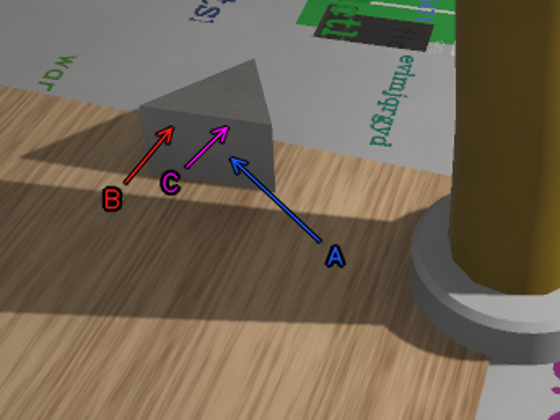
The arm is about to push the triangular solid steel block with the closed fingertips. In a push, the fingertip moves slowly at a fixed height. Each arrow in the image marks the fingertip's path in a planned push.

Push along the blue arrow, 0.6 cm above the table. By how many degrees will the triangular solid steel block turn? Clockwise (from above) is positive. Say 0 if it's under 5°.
-35
